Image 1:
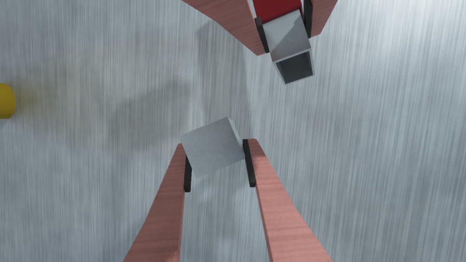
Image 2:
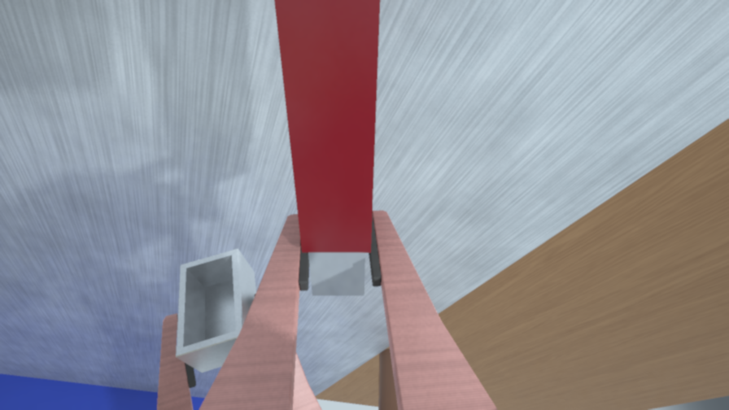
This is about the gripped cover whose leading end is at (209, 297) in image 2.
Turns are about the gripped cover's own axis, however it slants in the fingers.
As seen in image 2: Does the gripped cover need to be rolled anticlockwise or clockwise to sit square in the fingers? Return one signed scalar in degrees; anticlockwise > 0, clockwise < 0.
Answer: 8
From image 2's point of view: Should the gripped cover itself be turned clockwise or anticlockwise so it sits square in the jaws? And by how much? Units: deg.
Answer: 8 degrees anticlockwise
